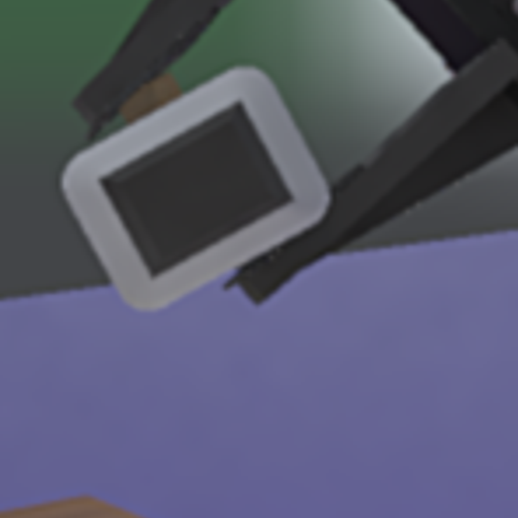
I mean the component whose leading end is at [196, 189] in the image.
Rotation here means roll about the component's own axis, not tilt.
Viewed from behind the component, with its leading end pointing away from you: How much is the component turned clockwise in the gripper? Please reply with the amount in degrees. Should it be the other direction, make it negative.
-14
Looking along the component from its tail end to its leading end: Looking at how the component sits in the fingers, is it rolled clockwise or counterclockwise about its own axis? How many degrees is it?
counterclockwise, 14°
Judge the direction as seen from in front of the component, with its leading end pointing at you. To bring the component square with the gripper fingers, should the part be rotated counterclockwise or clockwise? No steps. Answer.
counterclockwise
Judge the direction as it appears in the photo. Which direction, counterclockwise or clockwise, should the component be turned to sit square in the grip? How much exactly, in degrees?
counterclockwise, 14°
